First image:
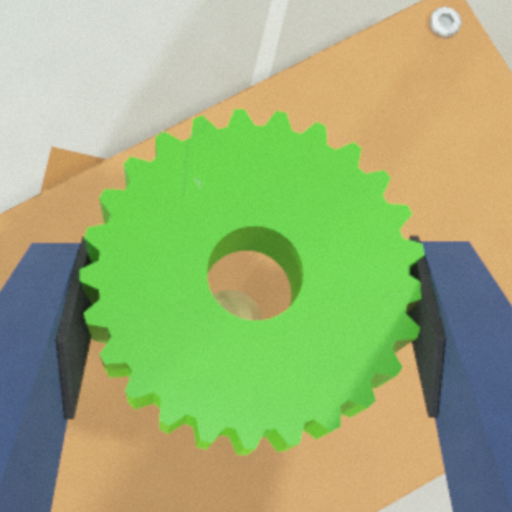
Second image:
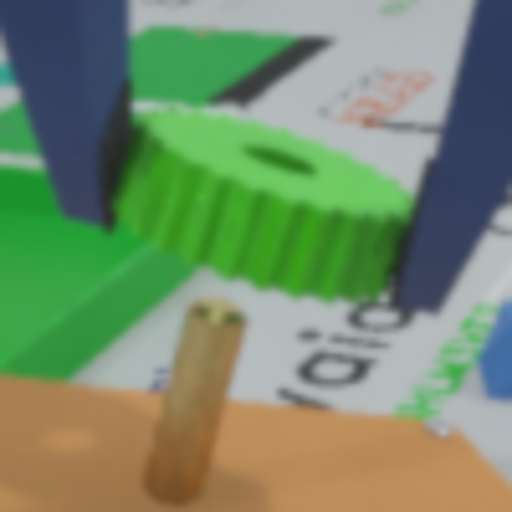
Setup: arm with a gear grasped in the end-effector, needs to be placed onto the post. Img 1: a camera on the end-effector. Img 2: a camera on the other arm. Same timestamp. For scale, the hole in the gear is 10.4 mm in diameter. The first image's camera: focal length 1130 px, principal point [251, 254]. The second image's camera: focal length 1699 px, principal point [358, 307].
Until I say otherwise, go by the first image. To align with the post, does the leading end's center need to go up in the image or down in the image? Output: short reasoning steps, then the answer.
Leading end at [247, 294], post at [229, 320]
Gap along the axis ≈ 8.8 mm
Pushed straight on, it lands at [245, 307]
Its miss has a component of 12.5 px up in the image
Scale that way ≈ 7.89 px/mm
Offset = 12.5 / 7.89 = 1.6 mm
So: Down
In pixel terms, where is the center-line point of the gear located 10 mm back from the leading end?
[254, 276]
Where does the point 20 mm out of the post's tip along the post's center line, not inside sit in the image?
[232, 288]
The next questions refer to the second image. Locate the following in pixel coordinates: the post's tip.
[220, 304]
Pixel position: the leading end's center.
[253, 243]
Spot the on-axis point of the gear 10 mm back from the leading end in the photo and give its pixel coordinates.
[276, 172]
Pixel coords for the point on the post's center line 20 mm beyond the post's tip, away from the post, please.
[258, 160]
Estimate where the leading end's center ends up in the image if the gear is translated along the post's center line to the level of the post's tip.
[236, 305]
